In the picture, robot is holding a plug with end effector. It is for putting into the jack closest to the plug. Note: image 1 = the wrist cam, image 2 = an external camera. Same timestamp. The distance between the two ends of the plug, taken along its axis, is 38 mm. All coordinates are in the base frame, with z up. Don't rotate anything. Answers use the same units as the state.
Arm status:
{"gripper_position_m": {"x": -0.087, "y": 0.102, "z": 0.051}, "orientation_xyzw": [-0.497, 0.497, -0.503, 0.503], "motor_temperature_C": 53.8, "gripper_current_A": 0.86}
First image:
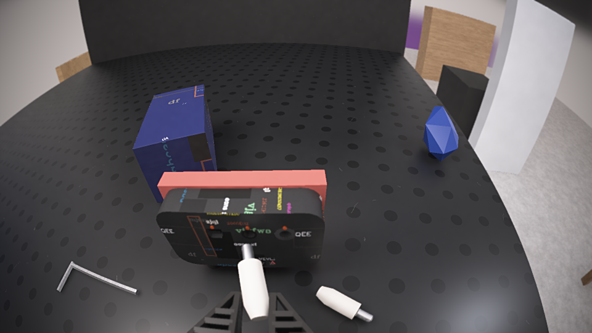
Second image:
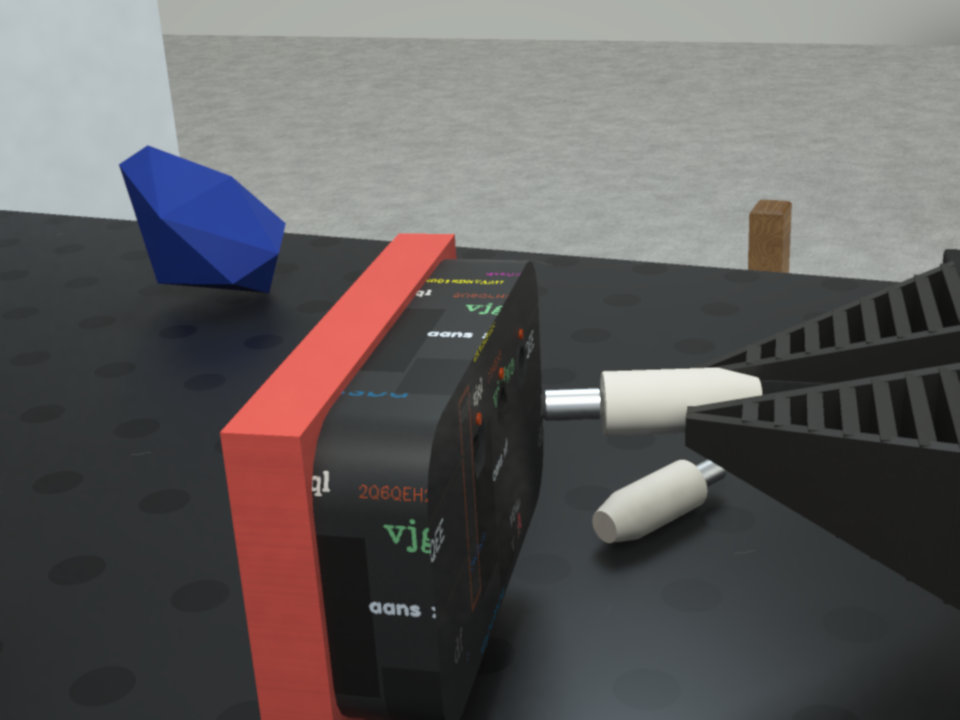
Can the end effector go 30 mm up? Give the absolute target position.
{"x": -0.087, "y": 0.102, "z": 0.081}
